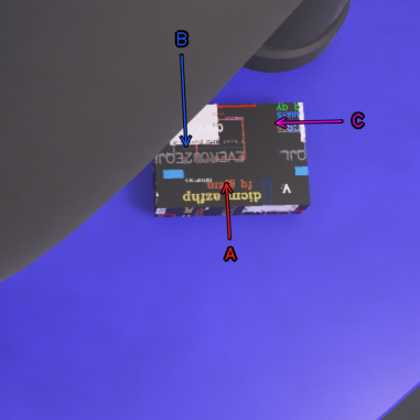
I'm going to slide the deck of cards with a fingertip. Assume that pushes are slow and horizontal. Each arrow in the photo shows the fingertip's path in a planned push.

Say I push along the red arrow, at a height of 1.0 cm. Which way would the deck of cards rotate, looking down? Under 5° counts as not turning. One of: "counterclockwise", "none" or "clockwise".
none
